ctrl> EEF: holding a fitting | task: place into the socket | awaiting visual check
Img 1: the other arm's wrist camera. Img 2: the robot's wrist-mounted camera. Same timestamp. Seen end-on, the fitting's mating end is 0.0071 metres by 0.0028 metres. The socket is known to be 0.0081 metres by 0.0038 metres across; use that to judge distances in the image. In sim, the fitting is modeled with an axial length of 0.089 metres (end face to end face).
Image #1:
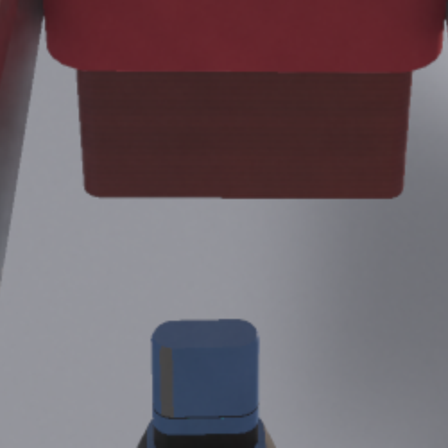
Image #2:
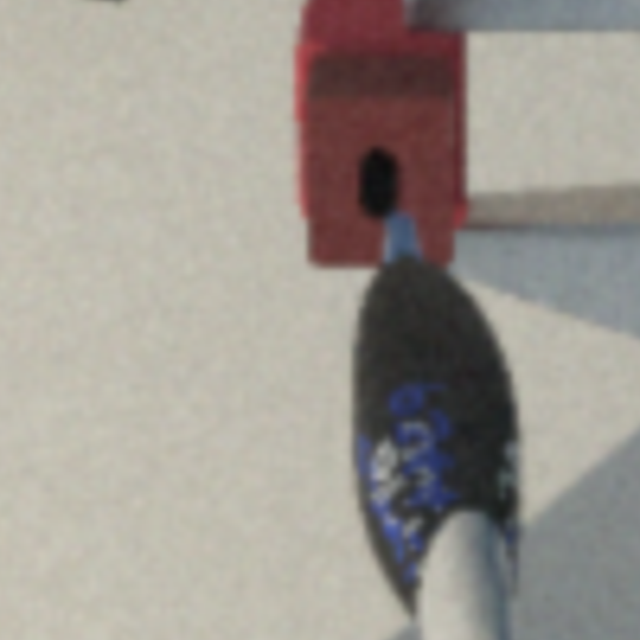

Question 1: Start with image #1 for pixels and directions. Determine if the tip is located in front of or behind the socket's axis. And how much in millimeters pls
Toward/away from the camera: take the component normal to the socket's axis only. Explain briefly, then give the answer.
Image #1: tip at (205, 333), socket at (244, 117)
Image #2: tip at (398, 246), socket at (379, 185)
Let g be the gap along the axis, d the offset away from image #1's camera, and s the offset to the right in image #1
s ≈ -2.5 mm
In image #1 it looks 14.2 mm out along the axis: 0.76 g - 0.65 d - 0.01 s = 14.2
In image #2 it looks 2.1 mm across the axis (right is positive): -1.0 d + 0.06 s = 2.1
Solving: g = 16.7 mm, d = -2.2 mm
Final answer: in front, 2.2 mm

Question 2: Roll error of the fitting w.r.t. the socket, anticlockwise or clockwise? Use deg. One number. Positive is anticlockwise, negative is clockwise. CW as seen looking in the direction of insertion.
-3

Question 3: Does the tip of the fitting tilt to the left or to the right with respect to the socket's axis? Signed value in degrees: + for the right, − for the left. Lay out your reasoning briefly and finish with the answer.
Tip at (205, 333)
10 mm back along its center line: (206, 444)
If it were straight, that would be at (206, 432)
The difference has a component of 0.4 px to the left
At about 14.55 px/mm, that's 0.4 / 14.55 = 0.0 mm
Its tail end leans asin(0.0 / 10) = 0° that way
Final answer: 0

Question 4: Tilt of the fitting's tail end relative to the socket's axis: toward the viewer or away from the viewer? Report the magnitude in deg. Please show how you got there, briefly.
Tip at (205, 333)
10 mm back along its center line: (206, 444)
If it were straight, that would be at (206, 432)
The difference has a component of 12.5 px toward the viewer
At about 11.73 px/mm, that's 12.5 / 11.73 = 1.1 mm
Its tail end leans asin(1.1 / 10) = 6° that way, so its tip points away from the viewer
Final answer: toward, 6°
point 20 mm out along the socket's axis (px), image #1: (242, 341)
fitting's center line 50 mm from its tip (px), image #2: (460, 573)
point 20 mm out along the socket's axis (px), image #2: (372, 287)
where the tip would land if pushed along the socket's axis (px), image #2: (402, 162)
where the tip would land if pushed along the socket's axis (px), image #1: (202, 141)

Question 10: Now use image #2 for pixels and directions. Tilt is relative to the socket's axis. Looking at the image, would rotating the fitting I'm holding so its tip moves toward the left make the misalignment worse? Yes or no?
Yes

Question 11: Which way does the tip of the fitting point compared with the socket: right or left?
Left
